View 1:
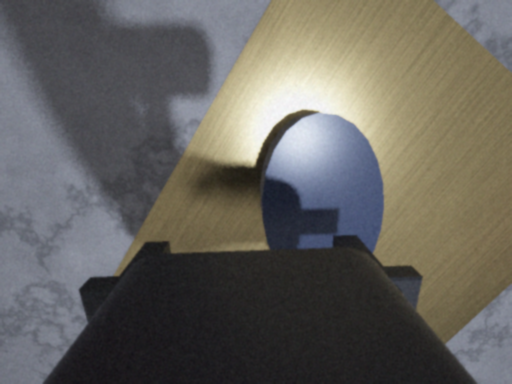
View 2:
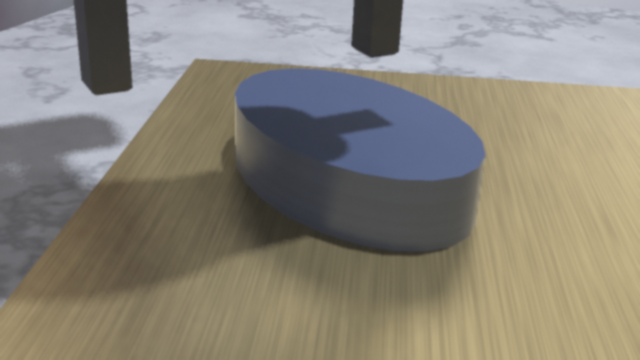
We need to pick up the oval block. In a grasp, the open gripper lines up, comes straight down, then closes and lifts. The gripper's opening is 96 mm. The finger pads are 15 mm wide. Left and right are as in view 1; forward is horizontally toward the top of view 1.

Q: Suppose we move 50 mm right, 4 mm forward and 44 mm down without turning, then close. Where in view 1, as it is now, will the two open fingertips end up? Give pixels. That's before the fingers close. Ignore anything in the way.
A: [253, 214] and [378, 211]

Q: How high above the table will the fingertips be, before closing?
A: 16 mm

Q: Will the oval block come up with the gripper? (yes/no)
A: yes

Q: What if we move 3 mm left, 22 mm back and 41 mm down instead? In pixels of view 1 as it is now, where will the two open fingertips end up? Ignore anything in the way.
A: [185, 248] and [308, 244]

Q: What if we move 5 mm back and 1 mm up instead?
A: [171, 259] and [331, 253]

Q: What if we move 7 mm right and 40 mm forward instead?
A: [178, 186] and [351, 181]

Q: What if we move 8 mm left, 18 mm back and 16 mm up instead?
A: [152, 294] and [324, 287]

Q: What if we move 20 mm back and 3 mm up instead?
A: [173, 283] and [330, 277]

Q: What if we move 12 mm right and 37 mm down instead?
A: [202, 224] and [332, 220]

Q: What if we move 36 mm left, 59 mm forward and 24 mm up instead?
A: [59, 160] and [280, 154]

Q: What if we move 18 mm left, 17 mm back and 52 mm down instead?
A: [170, 236] and [288, 232]
